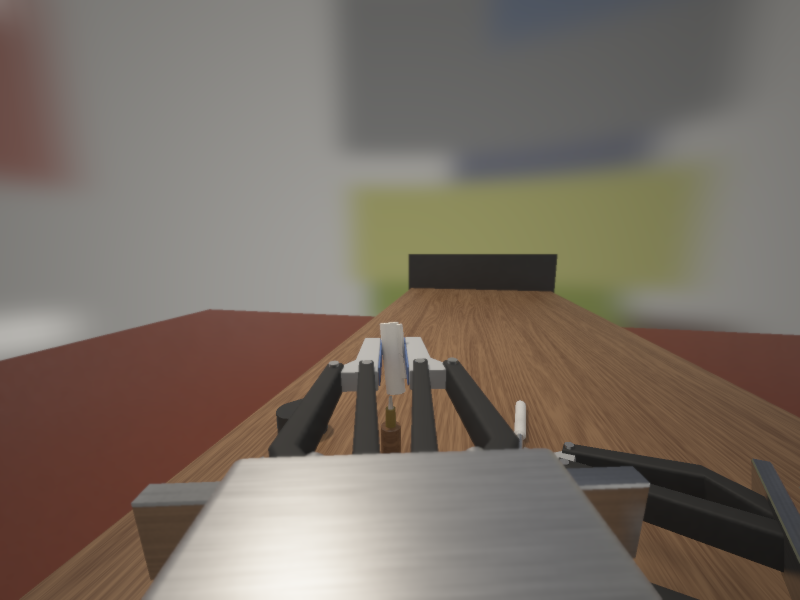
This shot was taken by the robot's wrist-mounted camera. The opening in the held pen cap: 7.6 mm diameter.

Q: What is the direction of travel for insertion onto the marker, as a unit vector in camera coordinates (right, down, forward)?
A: [0.00, 0.99, 0.17]
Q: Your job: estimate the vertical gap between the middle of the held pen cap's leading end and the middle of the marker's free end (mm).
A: 3 mm
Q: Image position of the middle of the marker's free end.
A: (390, 396)
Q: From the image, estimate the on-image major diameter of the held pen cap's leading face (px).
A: 19 px
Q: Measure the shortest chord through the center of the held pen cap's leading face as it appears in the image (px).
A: 5 px
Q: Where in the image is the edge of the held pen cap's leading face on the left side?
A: (386, 393)
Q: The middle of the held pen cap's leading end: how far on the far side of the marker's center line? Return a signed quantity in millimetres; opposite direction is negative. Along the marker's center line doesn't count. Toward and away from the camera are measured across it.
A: -2
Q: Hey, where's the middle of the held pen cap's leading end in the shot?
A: (396, 392)
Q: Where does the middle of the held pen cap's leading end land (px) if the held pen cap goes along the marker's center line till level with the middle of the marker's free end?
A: (396, 398)
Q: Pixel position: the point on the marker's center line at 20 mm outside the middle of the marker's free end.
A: (390, 363)
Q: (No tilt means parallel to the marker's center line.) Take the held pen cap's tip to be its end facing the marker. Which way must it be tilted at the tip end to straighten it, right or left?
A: left
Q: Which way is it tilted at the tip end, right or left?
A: right
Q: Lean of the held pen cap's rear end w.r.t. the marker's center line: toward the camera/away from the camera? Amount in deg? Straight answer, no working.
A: Away, 12°
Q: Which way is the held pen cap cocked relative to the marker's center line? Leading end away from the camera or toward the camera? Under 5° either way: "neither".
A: Toward
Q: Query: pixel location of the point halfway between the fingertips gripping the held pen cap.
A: (393, 345)
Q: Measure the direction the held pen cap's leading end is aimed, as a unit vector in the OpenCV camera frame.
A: [0.10, 0.99, -0.04]
